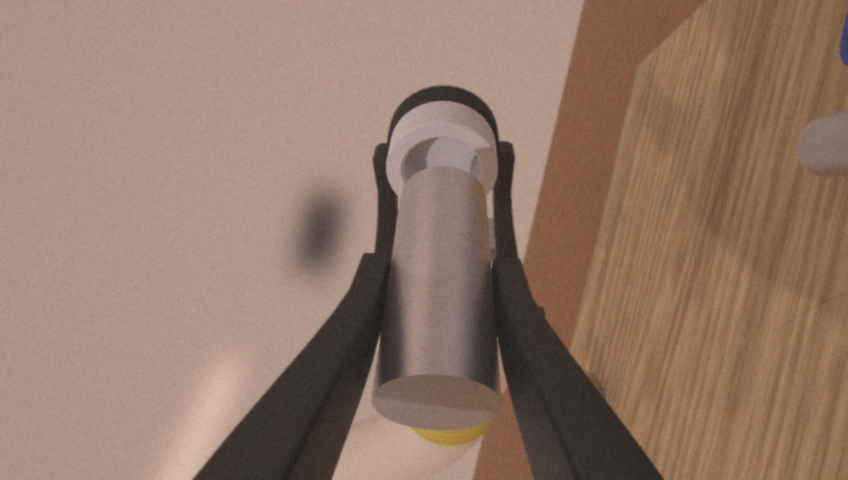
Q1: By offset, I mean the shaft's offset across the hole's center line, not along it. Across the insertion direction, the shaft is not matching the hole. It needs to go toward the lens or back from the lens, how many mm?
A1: Back from the lens, 6.1 mm.

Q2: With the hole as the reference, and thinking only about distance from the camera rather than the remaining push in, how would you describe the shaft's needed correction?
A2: Further from the camera

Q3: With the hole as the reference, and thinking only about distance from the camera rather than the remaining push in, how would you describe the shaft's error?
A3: Closer to the camera than the target

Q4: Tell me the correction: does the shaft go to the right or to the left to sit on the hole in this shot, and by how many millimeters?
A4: To the left, 0.9 millimeters

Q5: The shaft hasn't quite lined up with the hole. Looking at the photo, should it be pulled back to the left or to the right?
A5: It should be pulled back to the left.
